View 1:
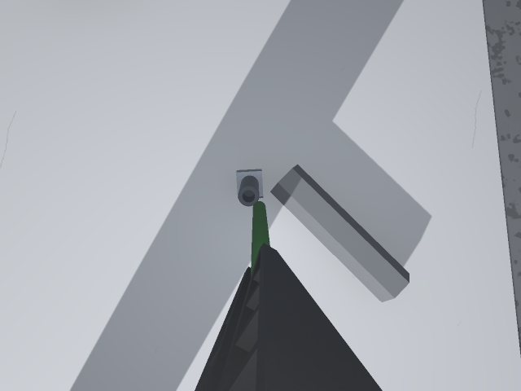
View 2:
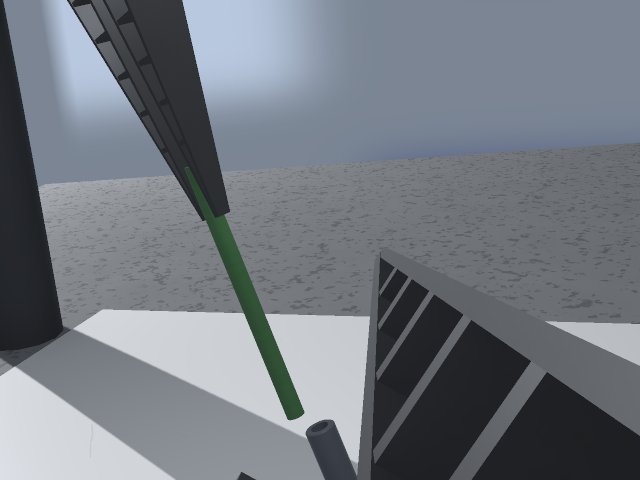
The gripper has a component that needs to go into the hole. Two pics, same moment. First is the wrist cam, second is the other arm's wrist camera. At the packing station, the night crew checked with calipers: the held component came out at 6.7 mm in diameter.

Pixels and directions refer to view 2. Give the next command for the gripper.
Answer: Move the component 6.3 mm right and 3.0 mm farther from the camera. Then guide it straight in.
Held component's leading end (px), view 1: x=259, y=207
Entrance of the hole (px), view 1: x=248, y=196
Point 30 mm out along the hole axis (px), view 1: x=247, y=210
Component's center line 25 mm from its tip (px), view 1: x=259, y=219
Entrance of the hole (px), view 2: x=319, y=426
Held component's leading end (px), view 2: x=295, y=415
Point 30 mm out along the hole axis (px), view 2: x=289, y=354
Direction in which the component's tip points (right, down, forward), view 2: [0.36, 0.92, 0.16]
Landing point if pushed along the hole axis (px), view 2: x=305, y=436
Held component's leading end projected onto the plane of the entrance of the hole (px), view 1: x=259, y=203

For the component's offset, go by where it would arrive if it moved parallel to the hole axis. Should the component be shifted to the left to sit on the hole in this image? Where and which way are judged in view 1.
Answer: Yes

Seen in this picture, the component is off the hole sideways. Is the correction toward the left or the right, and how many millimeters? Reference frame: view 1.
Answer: Toward the left, 5.7 mm
